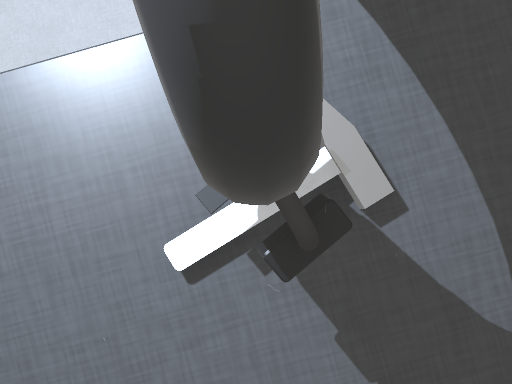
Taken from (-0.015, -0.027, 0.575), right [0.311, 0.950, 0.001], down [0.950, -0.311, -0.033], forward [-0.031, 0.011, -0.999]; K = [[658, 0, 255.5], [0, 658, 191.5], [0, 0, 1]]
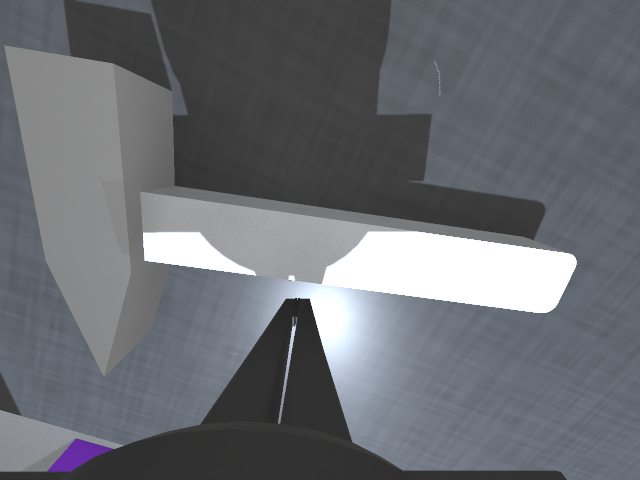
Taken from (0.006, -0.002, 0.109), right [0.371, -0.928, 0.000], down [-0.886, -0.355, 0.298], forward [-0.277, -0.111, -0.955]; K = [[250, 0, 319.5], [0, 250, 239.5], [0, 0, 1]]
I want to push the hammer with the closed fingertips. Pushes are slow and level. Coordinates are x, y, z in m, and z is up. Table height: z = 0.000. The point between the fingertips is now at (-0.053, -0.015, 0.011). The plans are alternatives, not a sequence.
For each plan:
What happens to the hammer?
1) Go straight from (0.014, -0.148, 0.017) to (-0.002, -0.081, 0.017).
It slides along with almost no turn.
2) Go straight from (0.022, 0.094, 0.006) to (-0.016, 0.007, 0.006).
It slides, and turns clockwise by about 30° (seen from above).
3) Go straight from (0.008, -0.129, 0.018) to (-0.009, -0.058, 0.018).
It slides along with almost no turn.
